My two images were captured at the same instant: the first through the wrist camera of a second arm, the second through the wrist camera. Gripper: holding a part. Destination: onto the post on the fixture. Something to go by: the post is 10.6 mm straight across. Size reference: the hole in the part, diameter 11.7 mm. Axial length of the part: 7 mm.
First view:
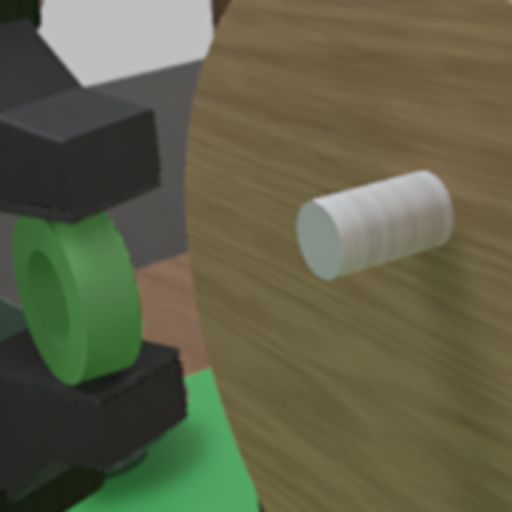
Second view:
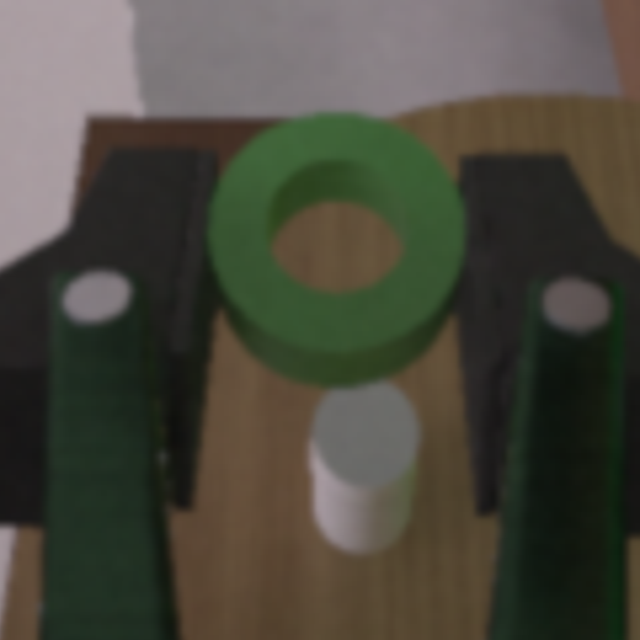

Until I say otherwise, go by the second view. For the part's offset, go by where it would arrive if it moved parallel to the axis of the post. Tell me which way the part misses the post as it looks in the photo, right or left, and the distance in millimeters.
Left, 3.1 millimeters
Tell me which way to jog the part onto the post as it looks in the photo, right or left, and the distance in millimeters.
Right, 3.1 millimeters
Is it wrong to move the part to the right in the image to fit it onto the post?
No
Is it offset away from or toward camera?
Away
